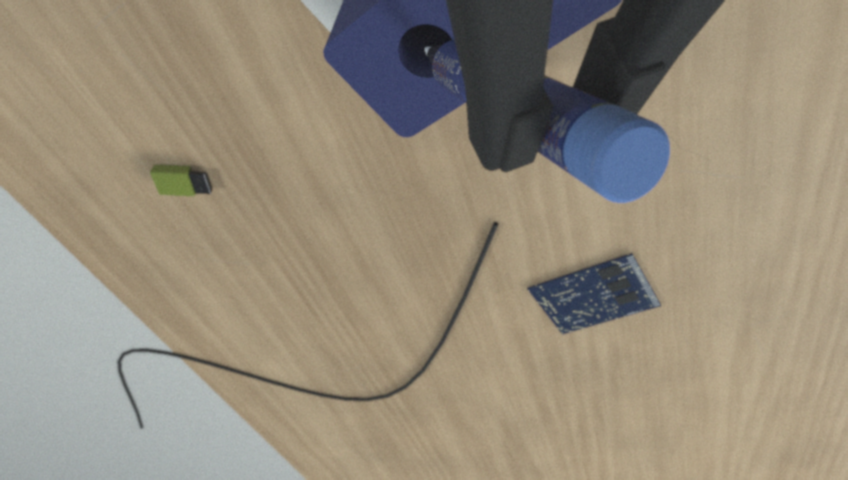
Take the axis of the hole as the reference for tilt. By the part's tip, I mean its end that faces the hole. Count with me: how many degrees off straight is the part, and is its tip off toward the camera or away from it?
21 degrees, away from the camera.
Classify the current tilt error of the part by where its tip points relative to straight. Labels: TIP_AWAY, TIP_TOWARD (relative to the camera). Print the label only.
TIP_AWAY
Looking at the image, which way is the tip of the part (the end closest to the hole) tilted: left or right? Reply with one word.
left
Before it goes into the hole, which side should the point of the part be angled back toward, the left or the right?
It should be angled back toward the right.
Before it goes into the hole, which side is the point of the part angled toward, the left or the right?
It's angled toward the left.
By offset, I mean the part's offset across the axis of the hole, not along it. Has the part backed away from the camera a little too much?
No
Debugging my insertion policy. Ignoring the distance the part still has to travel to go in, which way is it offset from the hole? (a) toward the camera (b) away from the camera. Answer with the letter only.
a
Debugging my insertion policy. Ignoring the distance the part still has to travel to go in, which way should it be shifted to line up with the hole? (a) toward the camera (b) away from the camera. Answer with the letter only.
b
